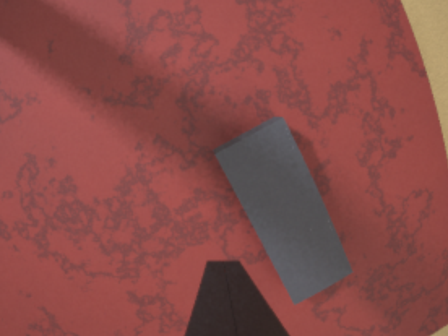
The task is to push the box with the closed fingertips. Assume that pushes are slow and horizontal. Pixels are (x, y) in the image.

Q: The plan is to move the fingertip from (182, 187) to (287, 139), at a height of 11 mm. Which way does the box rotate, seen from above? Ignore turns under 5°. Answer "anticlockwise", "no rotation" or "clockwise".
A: clockwise
